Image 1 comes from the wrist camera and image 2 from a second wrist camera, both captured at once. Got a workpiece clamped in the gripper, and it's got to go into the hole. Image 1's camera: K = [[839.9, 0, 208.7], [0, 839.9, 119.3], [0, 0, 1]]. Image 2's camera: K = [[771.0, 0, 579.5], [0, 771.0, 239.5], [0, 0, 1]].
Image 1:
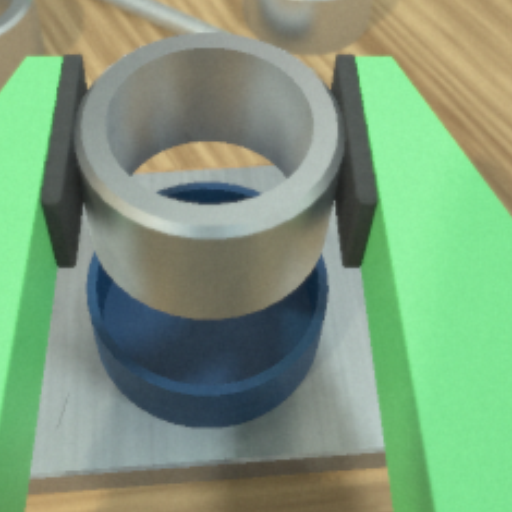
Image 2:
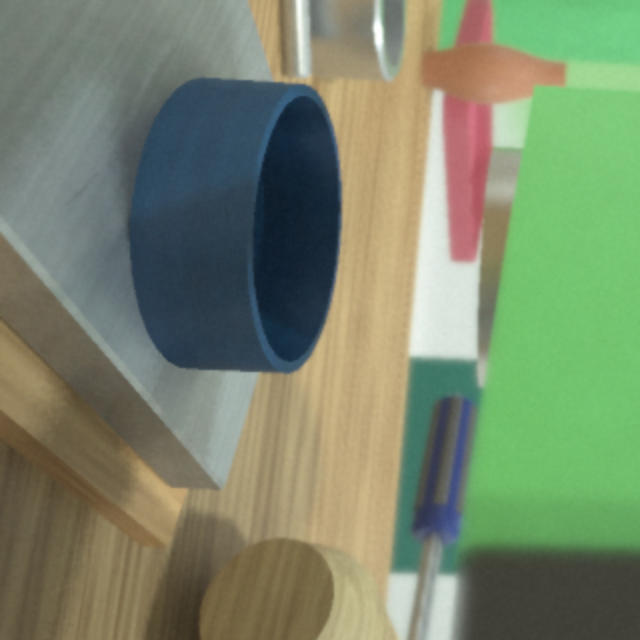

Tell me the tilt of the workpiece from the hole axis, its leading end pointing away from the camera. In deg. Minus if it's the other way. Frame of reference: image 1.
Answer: 0

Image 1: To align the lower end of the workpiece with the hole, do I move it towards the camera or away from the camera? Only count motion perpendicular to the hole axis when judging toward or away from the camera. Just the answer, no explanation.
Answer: away

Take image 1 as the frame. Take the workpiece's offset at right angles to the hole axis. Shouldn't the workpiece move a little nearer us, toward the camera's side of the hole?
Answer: No

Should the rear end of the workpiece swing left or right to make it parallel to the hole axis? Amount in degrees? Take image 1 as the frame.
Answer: 0 deg

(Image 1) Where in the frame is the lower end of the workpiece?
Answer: [208, 211]

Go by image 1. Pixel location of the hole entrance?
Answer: [207, 278]

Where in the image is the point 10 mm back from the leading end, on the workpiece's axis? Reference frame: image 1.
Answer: [209, 164]

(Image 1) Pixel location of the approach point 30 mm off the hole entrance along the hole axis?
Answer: [207, 161]

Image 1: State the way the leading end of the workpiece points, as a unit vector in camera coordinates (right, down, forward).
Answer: [-0.01, 0.66, 0.75]

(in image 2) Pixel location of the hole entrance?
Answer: [303, 229]

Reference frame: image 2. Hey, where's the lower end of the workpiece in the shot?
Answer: [488, 266]

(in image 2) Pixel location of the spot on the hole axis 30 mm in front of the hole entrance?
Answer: [527, 241]

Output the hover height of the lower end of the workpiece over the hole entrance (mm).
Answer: 25.1

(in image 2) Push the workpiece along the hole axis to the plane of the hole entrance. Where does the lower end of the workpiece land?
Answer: [294, 256]

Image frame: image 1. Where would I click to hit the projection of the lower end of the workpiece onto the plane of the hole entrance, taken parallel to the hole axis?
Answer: [208, 304]

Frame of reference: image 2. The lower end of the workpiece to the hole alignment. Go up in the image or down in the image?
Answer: up

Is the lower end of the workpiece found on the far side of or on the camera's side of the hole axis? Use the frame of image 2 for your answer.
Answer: camera's side

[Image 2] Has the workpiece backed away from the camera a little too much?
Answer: No
